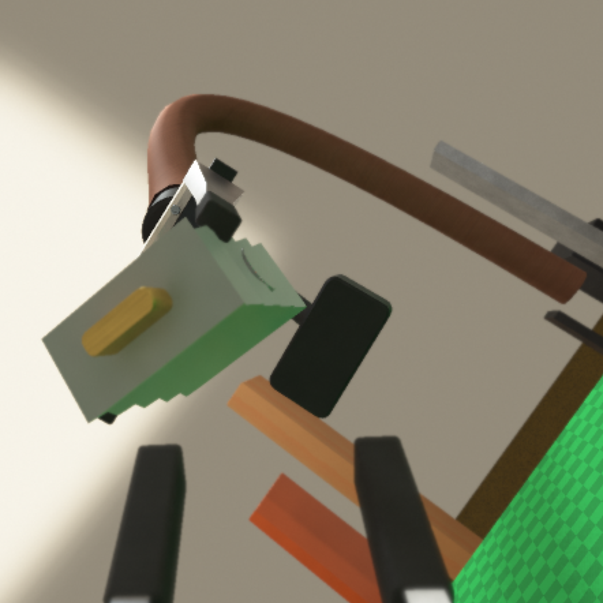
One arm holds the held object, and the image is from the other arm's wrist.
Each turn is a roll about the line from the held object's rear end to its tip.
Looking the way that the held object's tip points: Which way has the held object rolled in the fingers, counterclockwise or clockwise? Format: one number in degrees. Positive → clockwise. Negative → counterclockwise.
-19
